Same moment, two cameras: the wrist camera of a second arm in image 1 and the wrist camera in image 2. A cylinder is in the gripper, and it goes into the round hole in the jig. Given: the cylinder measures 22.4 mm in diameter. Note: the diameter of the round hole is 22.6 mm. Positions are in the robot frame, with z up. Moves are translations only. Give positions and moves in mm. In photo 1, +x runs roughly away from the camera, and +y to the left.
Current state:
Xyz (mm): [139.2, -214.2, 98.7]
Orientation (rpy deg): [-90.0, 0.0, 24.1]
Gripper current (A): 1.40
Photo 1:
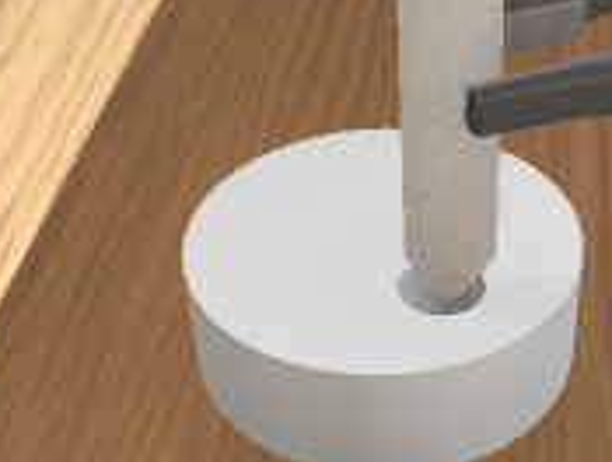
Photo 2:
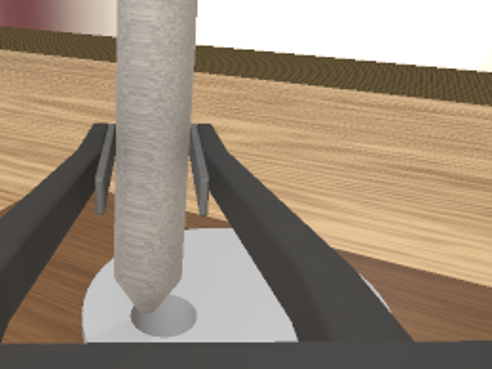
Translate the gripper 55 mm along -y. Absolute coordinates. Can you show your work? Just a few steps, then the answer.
Now at [139.2, -214.2, 98.7]
Move by [0.0, -55.0, 0.0]
x: 139.2 + 0.0 = 139.2
y: -214.2 - 55.0 = -269.2
z: 98.7 + 0.0 = 98.7
Answer: [139.2, -269.2, 98.7]
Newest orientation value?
[-90.0, 0.0, 24.1]
